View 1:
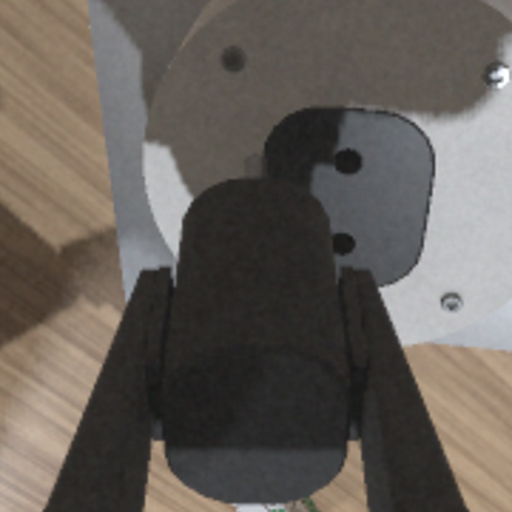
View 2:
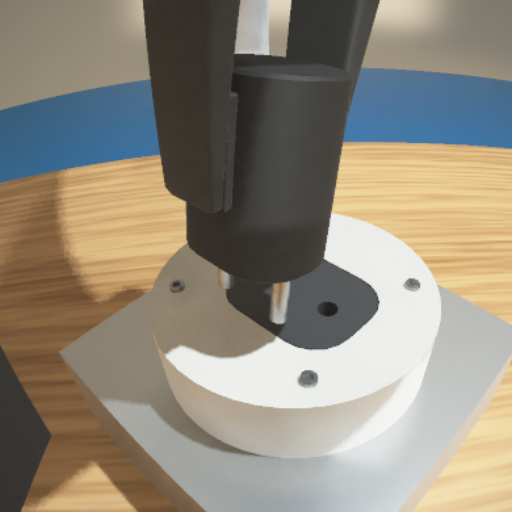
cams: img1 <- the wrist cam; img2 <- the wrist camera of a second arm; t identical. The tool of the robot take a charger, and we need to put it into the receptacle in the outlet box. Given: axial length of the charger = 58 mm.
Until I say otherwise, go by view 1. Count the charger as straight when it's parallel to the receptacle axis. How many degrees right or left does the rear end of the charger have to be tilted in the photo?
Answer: 9° left.

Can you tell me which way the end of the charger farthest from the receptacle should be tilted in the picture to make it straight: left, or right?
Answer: Left

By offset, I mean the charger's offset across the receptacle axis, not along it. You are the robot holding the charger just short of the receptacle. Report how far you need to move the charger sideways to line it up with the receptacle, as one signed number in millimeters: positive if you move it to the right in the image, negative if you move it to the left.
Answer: +17 mm

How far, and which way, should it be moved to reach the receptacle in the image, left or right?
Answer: 17 mm right
